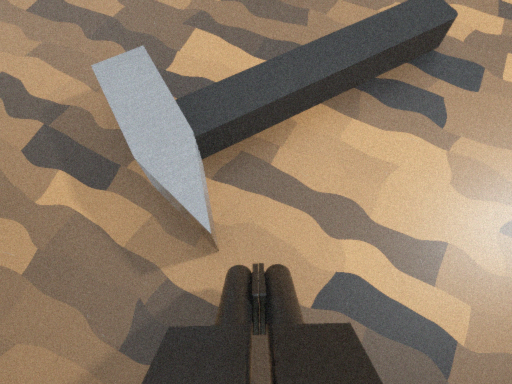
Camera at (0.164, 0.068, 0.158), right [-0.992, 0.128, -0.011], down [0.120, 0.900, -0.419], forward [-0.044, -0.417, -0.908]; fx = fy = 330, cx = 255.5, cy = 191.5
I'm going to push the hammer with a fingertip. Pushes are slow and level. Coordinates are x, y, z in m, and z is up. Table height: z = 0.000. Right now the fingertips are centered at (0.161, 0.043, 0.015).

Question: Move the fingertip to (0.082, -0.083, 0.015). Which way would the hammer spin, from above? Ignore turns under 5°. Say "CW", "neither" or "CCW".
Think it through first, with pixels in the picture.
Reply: The push goes from (258, 279) to (361, 47).
In the picture, it goes mostly up.
The center of mass is at (174, 126).
The push's line passes right of the center of mass.
Pushing up, right of the center of mass, turns it counterclockwise.
Answer: CCW

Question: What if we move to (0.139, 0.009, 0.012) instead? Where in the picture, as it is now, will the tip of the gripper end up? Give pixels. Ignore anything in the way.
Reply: (294, 202)

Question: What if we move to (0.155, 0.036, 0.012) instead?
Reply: (269, 263)
